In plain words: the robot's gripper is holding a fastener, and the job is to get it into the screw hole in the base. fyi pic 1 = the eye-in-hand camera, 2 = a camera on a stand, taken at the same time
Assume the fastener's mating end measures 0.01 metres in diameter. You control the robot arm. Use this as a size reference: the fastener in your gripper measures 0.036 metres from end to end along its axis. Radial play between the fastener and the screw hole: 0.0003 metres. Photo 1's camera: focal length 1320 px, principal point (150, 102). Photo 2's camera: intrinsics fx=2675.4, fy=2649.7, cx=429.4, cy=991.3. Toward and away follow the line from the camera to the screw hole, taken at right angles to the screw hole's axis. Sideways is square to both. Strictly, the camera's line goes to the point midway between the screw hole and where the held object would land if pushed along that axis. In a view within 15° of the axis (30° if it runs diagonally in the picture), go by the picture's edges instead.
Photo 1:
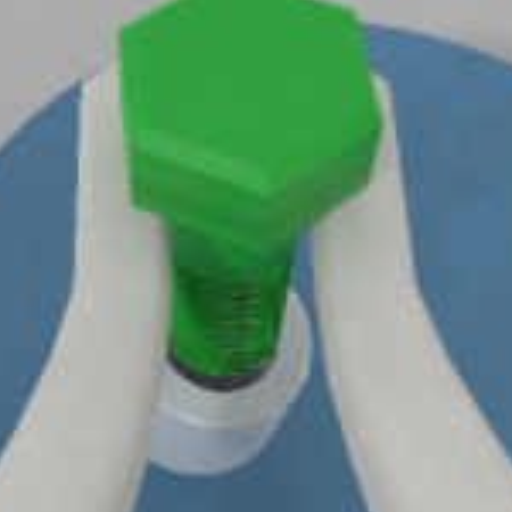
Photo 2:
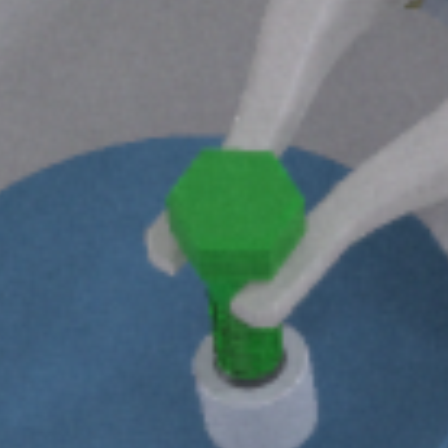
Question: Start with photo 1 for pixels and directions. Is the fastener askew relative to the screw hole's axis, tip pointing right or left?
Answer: Right

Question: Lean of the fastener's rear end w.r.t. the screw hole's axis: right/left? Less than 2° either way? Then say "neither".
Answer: Left

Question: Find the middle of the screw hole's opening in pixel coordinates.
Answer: (218, 333)

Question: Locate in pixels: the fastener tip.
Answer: (222, 324)

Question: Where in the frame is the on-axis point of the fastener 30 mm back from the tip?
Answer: (242, 119)

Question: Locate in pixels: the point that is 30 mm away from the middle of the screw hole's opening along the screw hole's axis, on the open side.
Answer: (298, 150)

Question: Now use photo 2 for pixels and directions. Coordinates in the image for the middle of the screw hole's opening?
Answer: (250, 360)

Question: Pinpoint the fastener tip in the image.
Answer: (248, 351)

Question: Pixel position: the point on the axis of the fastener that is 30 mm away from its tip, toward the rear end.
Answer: (236, 221)

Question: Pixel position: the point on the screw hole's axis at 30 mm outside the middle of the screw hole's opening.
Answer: (219, 212)

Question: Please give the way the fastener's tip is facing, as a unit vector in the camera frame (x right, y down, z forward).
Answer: [-0.01, 0.35, 0.94]

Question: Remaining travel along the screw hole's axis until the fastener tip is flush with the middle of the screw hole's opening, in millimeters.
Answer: 1.9 mm

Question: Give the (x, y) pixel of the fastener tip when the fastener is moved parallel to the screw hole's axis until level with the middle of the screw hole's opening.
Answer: (250, 360)

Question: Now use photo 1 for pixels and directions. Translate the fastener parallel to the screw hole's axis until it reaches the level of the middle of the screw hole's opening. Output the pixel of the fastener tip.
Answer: (218, 333)
